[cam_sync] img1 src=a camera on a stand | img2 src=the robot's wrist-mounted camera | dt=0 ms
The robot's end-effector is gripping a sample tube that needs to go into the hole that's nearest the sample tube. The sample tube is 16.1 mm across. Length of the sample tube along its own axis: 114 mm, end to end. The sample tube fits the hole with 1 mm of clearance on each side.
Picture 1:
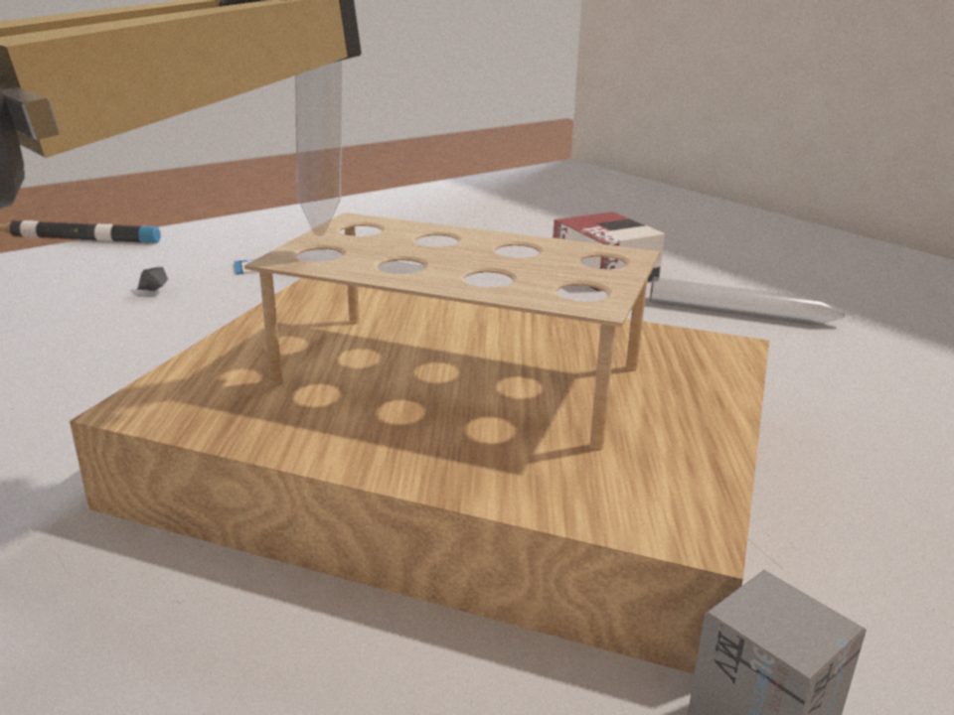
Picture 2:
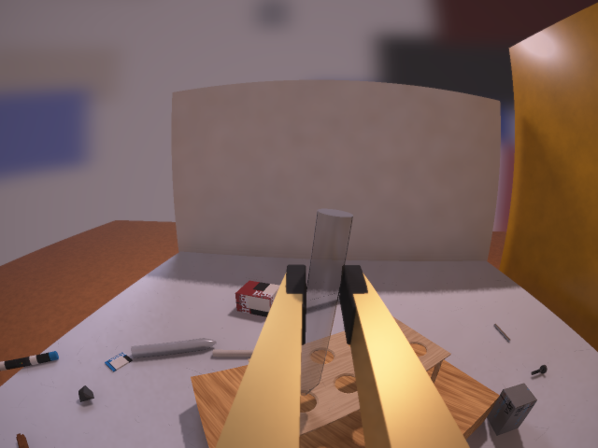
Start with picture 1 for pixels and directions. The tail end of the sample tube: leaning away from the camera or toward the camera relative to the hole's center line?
Toward
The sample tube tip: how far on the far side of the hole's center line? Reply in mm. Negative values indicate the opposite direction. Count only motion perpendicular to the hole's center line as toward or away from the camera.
-0.5
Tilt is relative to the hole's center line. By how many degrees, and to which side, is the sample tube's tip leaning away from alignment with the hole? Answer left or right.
3.2 degrees, left
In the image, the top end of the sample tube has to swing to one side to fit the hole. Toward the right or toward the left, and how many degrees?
Toward the left, 3.2°
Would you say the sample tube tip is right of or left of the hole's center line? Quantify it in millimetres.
Right, 0.4 mm
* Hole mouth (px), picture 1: (319, 253)
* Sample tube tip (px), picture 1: (319, 234)
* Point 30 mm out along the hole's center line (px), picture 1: (314, 176)
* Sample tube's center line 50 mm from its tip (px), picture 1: (318, 102)
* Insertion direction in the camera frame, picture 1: [-0.02, 0.90, 0.43]
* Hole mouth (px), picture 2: (302, 401)
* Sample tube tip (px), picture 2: (303, 393)
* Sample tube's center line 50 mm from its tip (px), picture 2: (315, 332)
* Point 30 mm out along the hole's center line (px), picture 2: (303, 369)
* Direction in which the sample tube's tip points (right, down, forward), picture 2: [-0.12, 0.96, 0.24]
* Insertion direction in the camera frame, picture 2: [-0.01, 0.97, 0.23]
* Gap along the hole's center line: 7.8 mm
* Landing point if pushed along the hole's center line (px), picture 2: (303, 401)
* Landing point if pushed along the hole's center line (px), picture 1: (320, 253)
